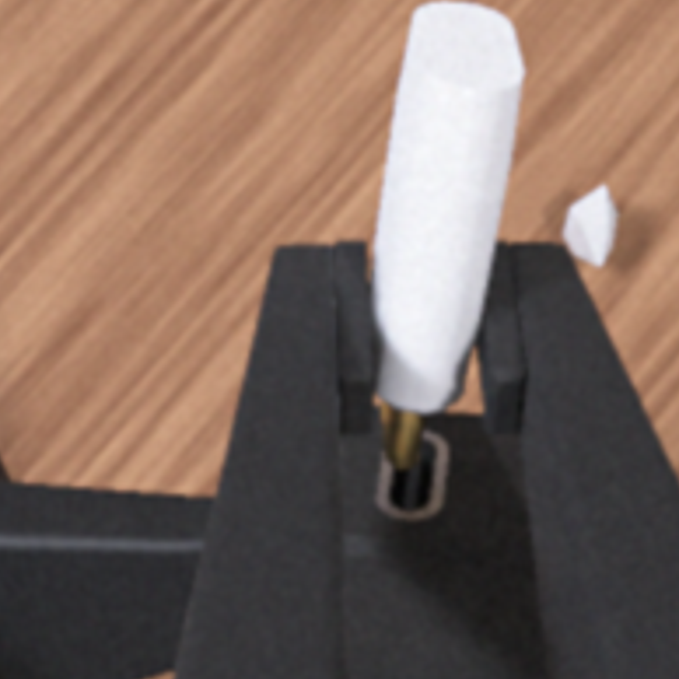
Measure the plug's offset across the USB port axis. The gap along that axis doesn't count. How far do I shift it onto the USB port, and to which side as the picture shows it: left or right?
1.1 mm to the right

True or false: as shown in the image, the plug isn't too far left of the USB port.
False

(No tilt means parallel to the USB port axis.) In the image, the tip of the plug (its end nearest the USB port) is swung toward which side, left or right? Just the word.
left

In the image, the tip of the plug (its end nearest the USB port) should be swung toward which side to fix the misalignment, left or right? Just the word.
right

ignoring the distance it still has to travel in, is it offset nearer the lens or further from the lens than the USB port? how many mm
further from the lens, 1.7 mm

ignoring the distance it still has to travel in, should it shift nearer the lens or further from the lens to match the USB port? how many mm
nearer the lens, 1.7 mm

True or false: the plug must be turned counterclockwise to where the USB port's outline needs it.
False

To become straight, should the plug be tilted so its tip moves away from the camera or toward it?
It should be tilted so its tip moves toward the camera.
